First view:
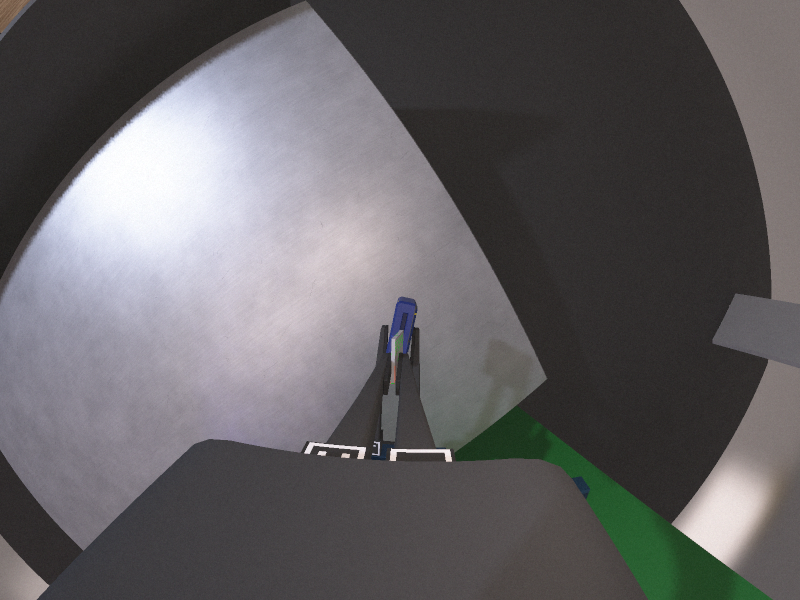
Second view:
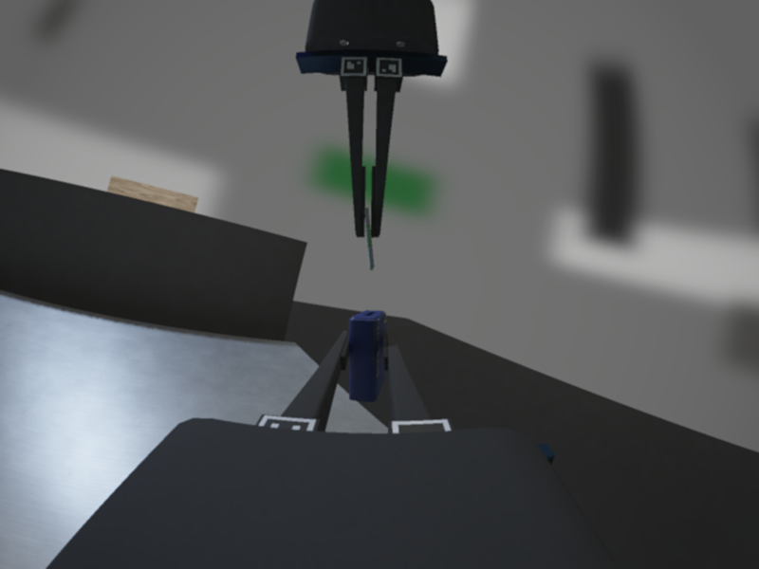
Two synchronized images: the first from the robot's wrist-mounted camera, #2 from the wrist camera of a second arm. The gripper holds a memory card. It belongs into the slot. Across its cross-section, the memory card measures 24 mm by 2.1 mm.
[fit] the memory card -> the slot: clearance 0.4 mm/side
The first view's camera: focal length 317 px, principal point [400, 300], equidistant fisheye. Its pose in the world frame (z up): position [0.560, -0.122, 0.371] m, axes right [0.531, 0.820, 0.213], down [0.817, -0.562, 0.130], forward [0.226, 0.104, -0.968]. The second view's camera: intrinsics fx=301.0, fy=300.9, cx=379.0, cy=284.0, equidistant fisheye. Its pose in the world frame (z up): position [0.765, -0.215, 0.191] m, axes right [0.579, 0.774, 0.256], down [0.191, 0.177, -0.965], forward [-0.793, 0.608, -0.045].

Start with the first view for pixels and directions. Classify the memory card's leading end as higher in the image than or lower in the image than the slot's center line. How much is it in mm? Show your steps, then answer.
Leading end at [401, 349], slot at [401, 331]
Gap along the axis ≈ 25.4 mm
Pushed straight in, it lands at [401, 340]
Its miss has a component of 9.6 px down in the image
Scale that way ≈ 1.43 px/mm
Offset = 9.6 / 1.43 = 6.7 mm
=> lower, 6.7 mm
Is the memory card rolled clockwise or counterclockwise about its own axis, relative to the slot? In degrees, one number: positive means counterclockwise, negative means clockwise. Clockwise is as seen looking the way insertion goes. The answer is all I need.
11
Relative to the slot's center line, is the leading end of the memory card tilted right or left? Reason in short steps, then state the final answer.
Leading end at [401, 349]
30 mm back along its center line: [393, 361]
If it were straight, that would be at [400, 362]
The difference has a component of 6.8 px left
At about 1.94 px/mm, that's 6.8 / 1.94 = 3.5 mm
Its tail end leans asin(3.5 / 30) = 7° that way, so its leading end points right
=> right
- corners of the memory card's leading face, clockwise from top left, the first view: [400, 329], [403, 329], [402, 368], [399, 368]
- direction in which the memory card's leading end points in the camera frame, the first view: [0.14, -0.05, 0.99]
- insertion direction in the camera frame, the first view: [0.02, -0.08, 1.00]
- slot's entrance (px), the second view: [370, 313]
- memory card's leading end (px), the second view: [371, 268]
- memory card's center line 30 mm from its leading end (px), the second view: [366, 216]
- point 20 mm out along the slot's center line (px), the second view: [371, 278]
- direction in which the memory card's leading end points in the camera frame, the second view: [0.10, 1.00, -0.01]
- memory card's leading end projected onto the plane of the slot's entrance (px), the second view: [370, 314]
